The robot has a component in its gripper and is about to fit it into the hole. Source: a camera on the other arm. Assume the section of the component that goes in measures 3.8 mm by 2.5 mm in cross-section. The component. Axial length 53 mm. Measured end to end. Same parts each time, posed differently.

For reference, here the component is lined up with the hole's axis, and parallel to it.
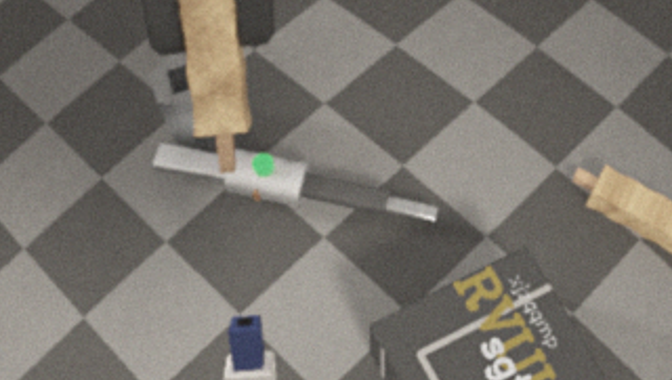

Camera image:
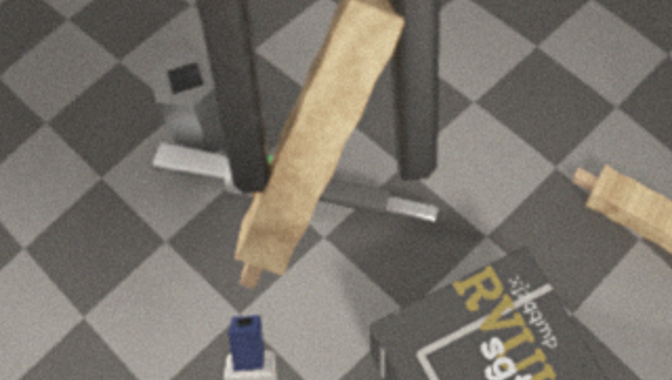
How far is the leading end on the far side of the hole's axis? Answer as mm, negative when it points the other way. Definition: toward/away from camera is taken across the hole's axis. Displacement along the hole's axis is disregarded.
-1.5

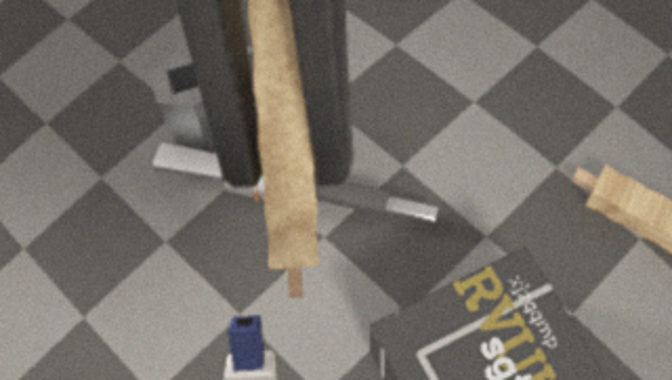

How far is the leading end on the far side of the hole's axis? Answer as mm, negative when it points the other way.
-0.5
